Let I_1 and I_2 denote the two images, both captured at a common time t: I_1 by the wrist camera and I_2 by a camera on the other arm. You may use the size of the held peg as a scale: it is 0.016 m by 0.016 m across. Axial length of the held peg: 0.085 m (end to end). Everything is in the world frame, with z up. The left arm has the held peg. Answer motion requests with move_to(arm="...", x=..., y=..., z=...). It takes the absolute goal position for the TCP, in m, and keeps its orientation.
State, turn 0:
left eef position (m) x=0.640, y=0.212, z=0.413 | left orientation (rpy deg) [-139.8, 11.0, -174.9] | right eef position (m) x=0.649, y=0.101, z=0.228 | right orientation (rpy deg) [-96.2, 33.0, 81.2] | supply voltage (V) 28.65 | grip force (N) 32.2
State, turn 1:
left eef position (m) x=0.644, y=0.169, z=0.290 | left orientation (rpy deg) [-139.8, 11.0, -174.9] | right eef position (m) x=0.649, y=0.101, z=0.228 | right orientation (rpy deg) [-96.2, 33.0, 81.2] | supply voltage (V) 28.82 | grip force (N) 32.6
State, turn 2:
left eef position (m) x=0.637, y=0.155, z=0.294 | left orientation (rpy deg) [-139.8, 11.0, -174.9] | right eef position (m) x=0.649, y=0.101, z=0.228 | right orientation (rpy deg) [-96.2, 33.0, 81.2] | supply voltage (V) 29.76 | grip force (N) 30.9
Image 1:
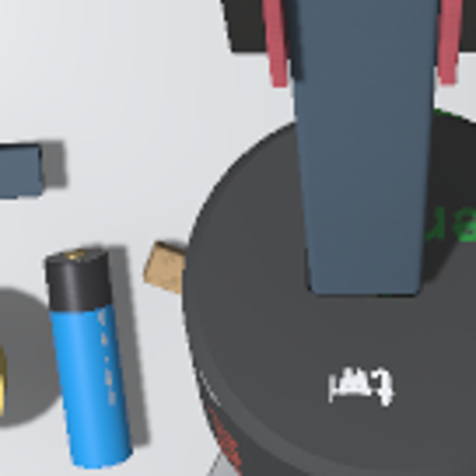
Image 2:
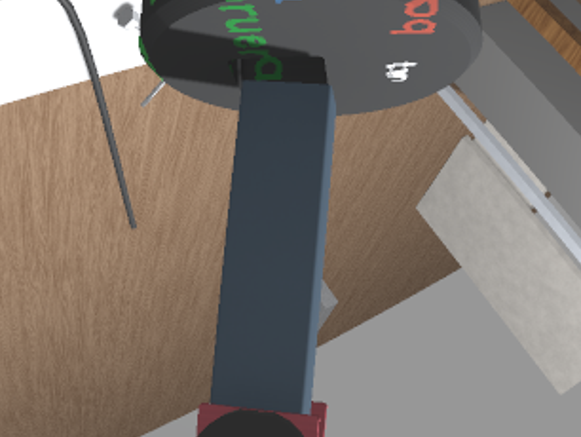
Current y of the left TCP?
0.155
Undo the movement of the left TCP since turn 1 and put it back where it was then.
move_to(arm="left", x=0.644, y=0.169, z=0.290)
